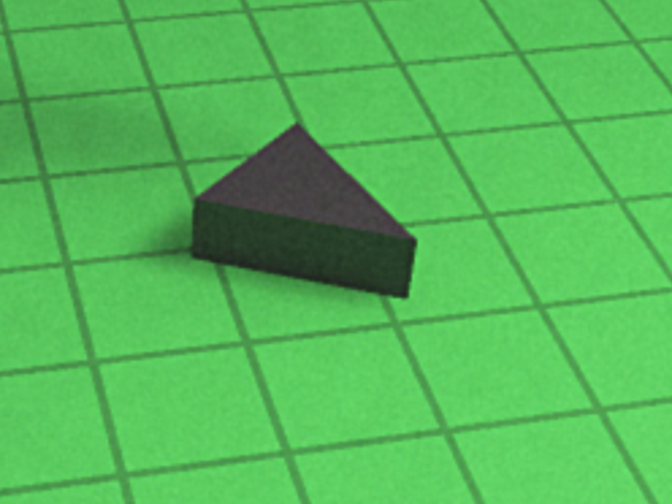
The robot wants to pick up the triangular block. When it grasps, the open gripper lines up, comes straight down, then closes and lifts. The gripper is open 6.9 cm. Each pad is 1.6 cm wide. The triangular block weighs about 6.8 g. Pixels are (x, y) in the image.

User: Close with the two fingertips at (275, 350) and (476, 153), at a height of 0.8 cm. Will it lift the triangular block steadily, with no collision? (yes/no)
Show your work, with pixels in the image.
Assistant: Way in: clear.
The fingers overlap it by 0.5 cm from their tips.
Width at the pads: 1.2 cm
Once gripped, the pads press on it about 25° from head-on.
Weight: about 6.8 g
Center of mass: (298, 215), 1.5 cm horizontally from the middle of where it's gripped
The pads can hold that.
Answer: yes
